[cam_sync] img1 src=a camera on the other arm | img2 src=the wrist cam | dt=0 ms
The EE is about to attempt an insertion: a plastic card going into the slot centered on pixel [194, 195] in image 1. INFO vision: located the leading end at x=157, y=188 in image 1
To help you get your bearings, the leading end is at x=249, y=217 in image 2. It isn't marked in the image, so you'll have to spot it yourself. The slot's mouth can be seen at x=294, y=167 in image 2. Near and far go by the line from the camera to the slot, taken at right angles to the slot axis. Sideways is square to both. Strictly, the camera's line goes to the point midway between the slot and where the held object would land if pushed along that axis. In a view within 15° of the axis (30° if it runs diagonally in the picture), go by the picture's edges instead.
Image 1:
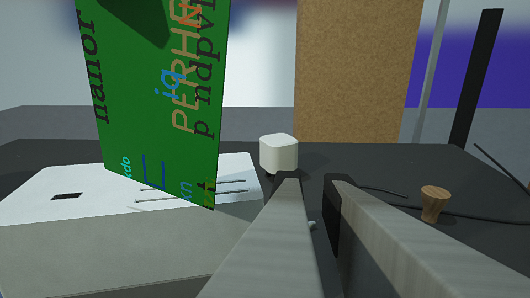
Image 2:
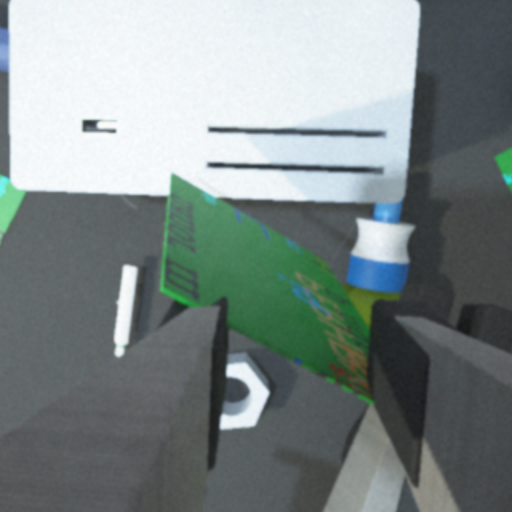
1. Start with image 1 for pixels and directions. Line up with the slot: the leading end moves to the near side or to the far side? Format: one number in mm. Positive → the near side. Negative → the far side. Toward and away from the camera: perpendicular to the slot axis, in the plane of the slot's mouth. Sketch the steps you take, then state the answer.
Leading end at x=157, y=188, slot at x=194, y=195
Gap along the axis ≈ 13.9 mm
Pushed straight in, it lands at x=161, y=215
Its miss has a component of 14.2 px to the near side
Scale that way ≈ 1.12 px/mm
Offset = 14.2 / 1.12 = 12.7 mm
Answer: -12.7
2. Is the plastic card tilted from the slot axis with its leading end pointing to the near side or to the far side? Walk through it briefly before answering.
If it were straight, the plastic card would be seen about 62° from end-on
It's seen about 50° from end-on
Its tail end leans 62 - 50 = 12° to the near side, so its leading end points to the far side
Answer: far side
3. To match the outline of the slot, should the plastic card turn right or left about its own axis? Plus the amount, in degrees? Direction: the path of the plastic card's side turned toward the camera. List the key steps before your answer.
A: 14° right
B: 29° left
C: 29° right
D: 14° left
Across its leading end, its midline runs from x=108, y=169 to x=210, y=209
Matched to the slot, that would run from x=89, y=188 to x=218, y=189
So it's rolled about 29° left
Answer: C
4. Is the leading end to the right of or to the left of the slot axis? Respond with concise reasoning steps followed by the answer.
Leading end at x=157, y=188, slot at x=194, y=195
Gap along the axis ≈ 13.9 mm
Pushed straight in, it lands at x=161, y=215
Its miss has a component of 34.9 px left
Scale that way ≈ 2.23 px/mm
Offset = 34.9 / 2.23 = 15.7 mm
Answer: left
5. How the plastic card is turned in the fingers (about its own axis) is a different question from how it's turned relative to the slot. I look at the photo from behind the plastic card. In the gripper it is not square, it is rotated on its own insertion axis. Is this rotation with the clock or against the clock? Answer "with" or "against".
with
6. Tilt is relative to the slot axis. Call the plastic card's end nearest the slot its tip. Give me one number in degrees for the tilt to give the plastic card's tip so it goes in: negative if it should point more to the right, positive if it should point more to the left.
-5°
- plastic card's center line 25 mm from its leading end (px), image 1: x=153, y=137
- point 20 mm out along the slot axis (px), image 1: x=189, y=158
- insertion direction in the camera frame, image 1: [0.00, 0.93, 0.37]
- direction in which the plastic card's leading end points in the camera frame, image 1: [-0.15, 0.84, 0.52]
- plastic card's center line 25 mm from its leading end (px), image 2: x=260, y=245
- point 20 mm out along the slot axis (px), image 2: x=298, y=168
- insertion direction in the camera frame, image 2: [0.10, -0.13, 0.99]
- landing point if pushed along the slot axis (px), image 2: x=250, y=214
